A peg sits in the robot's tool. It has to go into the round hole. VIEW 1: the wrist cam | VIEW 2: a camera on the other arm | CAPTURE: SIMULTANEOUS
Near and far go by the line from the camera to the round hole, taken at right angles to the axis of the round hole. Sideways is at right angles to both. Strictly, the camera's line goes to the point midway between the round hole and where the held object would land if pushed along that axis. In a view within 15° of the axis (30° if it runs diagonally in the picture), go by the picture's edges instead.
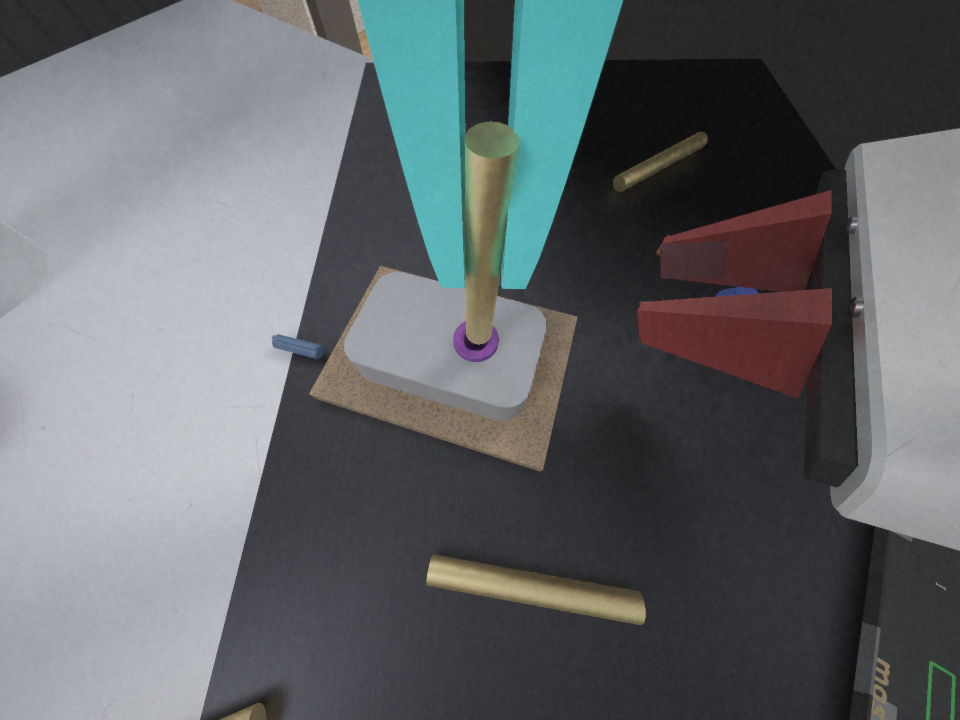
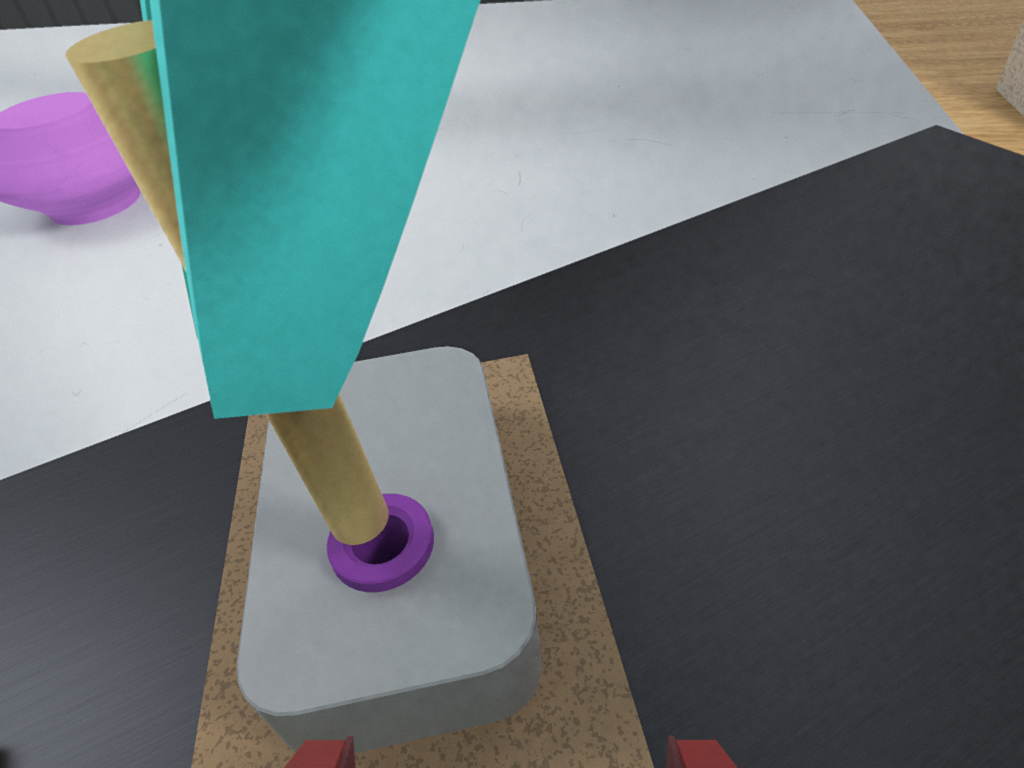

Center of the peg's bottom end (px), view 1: (478, 332)
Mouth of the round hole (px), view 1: (475, 338)
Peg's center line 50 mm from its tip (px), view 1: (483, 259)
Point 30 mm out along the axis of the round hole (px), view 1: (475, 301)
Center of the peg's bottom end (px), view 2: (359, 518)
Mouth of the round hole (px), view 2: (378, 534)
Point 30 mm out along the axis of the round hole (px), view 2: (341, 438)
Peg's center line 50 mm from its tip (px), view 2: (265, 326)
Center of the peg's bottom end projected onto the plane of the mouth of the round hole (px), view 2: (370, 544)
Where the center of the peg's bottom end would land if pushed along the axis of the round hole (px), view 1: (478, 342)

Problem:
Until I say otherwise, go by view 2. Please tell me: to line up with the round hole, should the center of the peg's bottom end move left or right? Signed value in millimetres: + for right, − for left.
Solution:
2.3

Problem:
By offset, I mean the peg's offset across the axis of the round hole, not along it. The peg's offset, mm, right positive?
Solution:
-2.3 mm

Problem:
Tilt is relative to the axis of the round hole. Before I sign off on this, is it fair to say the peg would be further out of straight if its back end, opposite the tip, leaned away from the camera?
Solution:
No

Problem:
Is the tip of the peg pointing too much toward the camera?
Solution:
No

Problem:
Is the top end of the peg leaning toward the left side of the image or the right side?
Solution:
Left side

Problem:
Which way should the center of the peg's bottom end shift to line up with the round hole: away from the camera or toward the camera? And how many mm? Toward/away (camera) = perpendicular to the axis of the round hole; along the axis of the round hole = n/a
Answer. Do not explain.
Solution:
Away, 1.4 mm

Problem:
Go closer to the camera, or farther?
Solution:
Farther.
